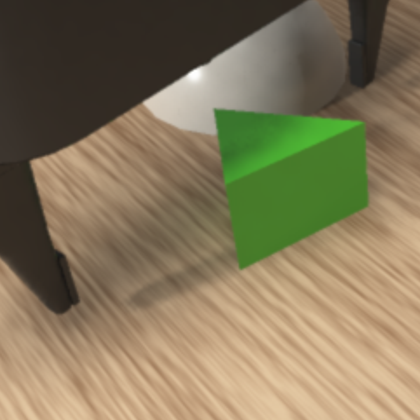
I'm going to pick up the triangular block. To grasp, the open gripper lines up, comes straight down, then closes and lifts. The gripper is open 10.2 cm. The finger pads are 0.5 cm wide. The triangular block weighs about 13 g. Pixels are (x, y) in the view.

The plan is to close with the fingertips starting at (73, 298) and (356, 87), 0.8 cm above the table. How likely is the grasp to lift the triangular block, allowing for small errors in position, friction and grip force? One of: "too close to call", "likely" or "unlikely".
too close to call
